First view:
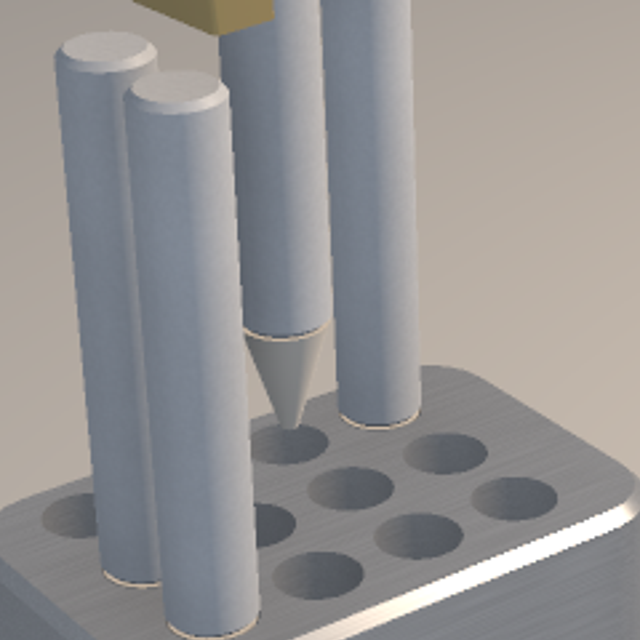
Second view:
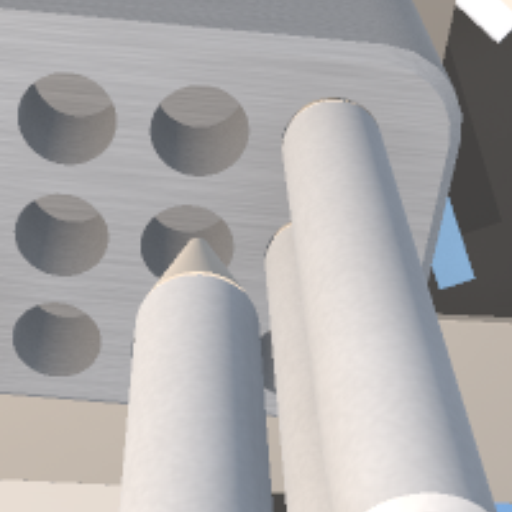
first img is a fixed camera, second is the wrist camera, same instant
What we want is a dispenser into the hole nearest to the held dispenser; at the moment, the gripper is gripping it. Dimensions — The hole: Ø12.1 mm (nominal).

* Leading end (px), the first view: (289, 425)
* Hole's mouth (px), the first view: (318, 575)
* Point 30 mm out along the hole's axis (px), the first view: (308, 373)
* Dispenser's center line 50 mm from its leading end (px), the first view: (270, 62)
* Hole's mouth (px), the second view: (199, 131)
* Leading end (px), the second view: (197, 247)
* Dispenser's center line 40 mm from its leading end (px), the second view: (196, 486)
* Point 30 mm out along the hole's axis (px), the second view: (199, 252)
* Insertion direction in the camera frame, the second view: [0.02, -0.52, 0.85]
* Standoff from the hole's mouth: 2.06 cm
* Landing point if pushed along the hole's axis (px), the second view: (198, 166)
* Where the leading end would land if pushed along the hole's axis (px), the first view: (296, 561)
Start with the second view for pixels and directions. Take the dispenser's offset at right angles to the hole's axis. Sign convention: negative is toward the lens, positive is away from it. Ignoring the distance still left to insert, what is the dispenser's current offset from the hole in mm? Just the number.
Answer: 4.6
